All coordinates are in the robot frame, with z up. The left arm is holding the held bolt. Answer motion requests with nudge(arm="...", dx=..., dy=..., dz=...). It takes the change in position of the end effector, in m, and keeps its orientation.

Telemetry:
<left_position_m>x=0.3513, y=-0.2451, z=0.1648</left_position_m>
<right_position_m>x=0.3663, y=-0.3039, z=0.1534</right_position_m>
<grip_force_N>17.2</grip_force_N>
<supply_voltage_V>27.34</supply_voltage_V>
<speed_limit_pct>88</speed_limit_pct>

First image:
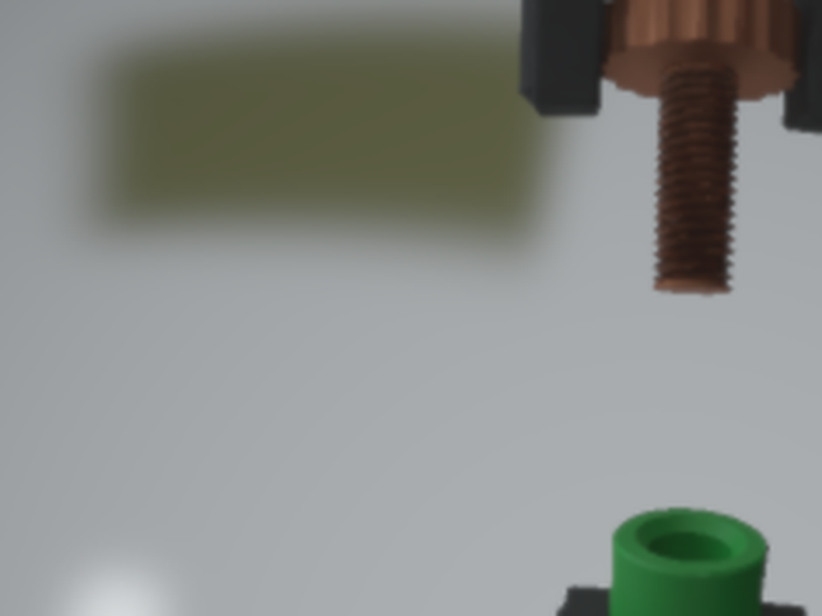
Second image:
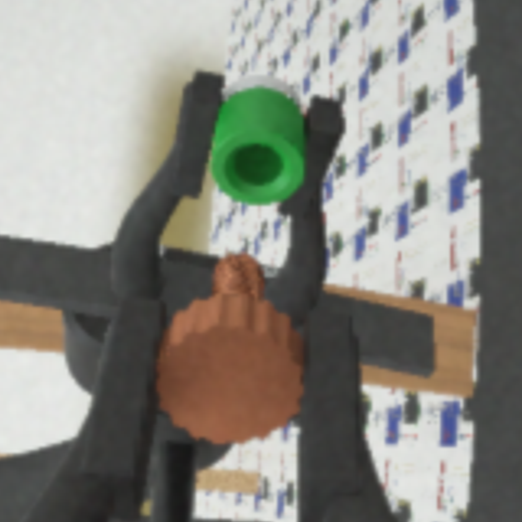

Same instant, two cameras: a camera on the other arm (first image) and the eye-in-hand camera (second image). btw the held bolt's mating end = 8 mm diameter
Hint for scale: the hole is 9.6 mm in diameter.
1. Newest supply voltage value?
27.34 V
